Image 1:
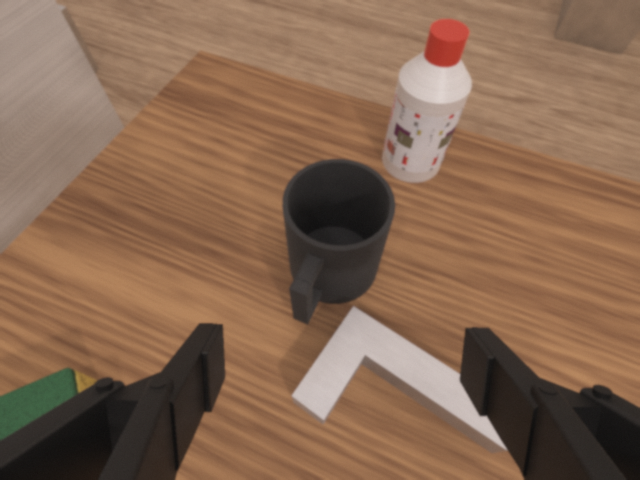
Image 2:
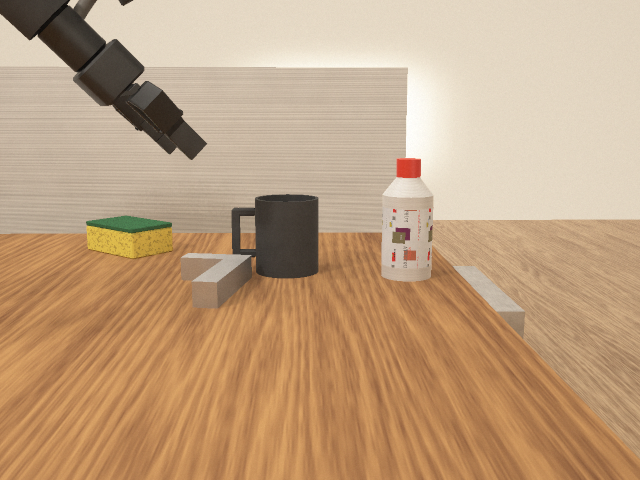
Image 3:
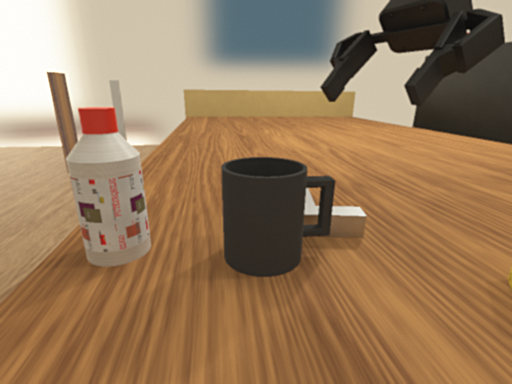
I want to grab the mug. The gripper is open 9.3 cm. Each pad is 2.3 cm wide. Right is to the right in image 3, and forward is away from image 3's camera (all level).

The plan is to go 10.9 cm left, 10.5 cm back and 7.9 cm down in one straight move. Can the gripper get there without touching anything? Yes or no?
No
